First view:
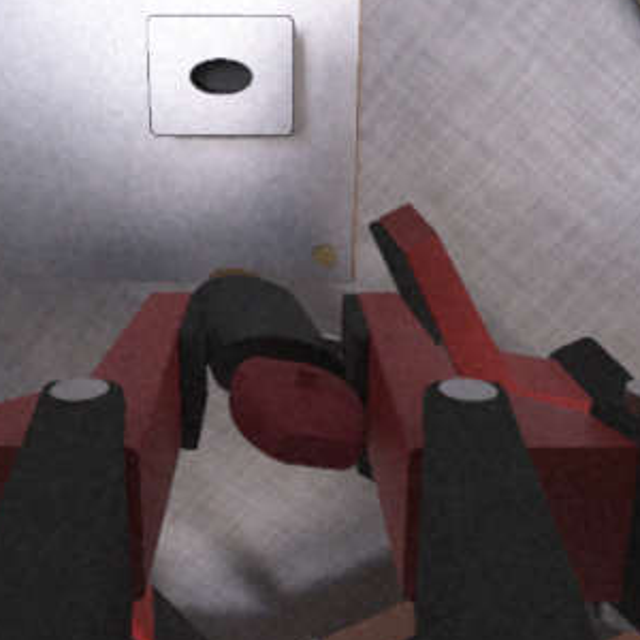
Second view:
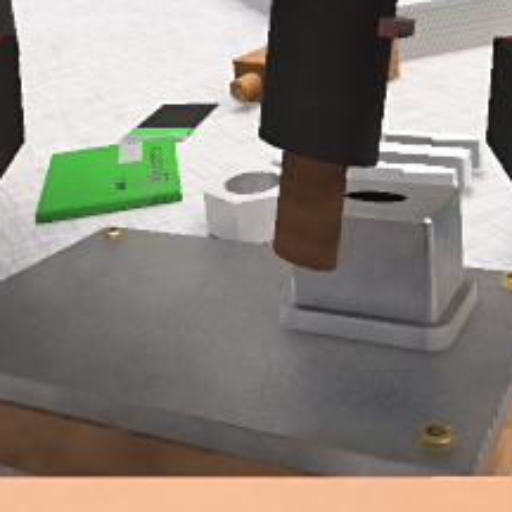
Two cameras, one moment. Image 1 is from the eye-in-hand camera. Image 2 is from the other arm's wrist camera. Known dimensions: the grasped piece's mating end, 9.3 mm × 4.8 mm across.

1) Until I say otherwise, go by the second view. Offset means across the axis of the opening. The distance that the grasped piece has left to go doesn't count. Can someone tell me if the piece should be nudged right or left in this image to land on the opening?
It should be nudged right.
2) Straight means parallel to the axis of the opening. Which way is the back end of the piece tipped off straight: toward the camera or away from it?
The back end is tipped toward the camera.
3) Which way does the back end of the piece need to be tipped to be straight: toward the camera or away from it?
The back end needs to be tipped away from the camera.
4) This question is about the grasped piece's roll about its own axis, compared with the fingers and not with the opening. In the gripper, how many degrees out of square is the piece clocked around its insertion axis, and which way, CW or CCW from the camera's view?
11.8° CW
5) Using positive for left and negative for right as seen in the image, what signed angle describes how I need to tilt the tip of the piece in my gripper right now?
-9.0°
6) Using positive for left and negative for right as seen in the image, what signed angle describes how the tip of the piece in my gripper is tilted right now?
9.0°
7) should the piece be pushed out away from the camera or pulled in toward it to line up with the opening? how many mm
pushed out away from the camera, 31.6 mm
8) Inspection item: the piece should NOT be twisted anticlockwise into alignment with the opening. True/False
False
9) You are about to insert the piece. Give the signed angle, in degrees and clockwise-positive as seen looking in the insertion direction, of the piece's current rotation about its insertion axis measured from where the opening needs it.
+11.9°
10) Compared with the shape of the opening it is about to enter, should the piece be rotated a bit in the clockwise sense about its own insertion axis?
No
